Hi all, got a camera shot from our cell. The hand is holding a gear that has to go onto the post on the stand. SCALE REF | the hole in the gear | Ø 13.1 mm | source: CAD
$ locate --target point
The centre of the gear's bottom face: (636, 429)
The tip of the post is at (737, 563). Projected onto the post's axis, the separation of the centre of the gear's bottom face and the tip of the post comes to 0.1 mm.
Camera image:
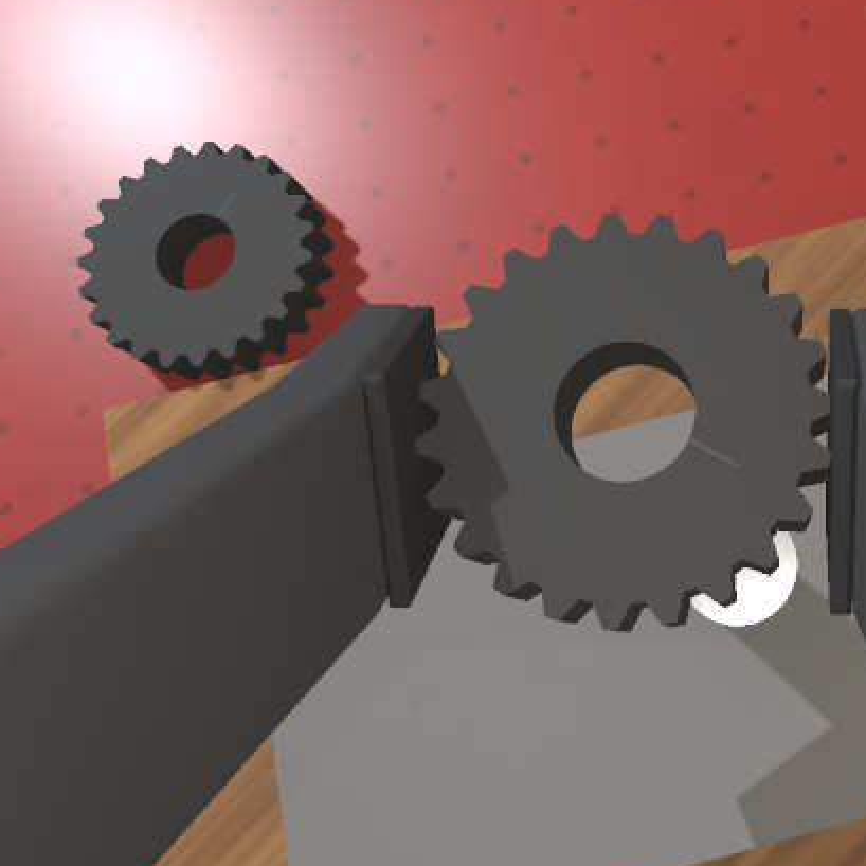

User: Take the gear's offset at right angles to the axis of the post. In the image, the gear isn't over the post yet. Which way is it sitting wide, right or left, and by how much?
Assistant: Left, 10.1 mm
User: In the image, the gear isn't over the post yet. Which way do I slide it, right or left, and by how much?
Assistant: Right, 10.1 mm
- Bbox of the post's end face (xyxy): [678, 504, 796, 625]
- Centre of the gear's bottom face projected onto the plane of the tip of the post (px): (636, 429)
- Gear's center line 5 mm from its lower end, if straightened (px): (630, 420)
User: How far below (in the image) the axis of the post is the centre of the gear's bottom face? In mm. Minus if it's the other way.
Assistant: -13.1
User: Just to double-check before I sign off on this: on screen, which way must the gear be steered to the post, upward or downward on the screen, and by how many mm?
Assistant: Downward, 13.1 mm
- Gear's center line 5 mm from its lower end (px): (630, 420)
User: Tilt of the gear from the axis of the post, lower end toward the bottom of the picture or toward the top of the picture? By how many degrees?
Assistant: 0 deg
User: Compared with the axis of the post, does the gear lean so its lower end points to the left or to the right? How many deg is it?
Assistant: 0 deg
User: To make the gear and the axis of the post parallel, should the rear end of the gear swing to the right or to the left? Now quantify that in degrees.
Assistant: 0 deg
